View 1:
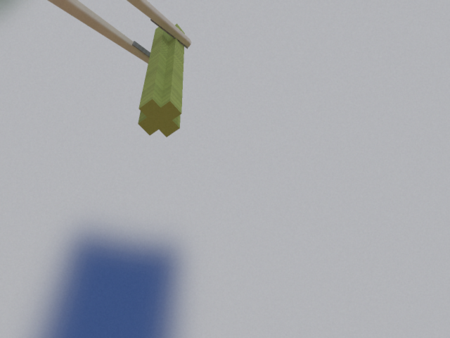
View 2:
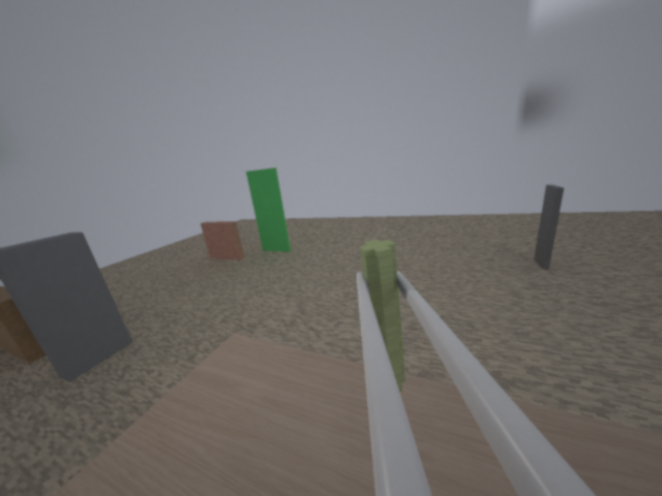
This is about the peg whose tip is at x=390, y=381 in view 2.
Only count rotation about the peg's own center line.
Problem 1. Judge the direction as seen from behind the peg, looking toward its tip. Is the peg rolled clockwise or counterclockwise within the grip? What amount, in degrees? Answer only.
Counterclockwise, 14.6 degrees

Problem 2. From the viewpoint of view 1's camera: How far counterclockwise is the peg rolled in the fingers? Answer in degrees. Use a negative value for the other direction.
-14.6

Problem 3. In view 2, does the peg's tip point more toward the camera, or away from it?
Away

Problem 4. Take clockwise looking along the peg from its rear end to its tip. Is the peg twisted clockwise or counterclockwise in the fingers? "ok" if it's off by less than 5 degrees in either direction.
Counterclockwise
